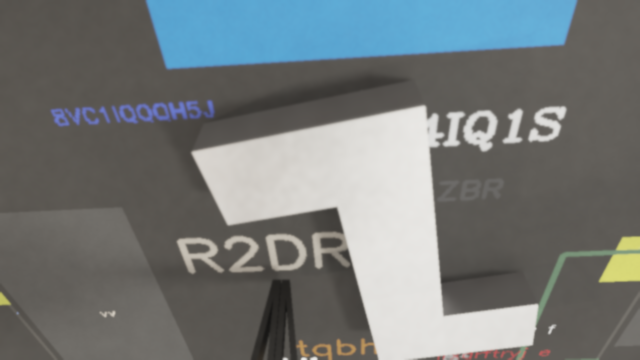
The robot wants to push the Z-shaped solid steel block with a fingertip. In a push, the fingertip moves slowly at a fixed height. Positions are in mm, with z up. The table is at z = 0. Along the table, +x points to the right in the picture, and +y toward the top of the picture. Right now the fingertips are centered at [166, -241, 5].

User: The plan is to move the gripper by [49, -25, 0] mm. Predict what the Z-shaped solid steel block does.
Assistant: It slides, and turns counterclockwise by about 15° (seen from above).

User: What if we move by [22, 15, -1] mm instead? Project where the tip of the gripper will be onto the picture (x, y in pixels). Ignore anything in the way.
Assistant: [355, 251]
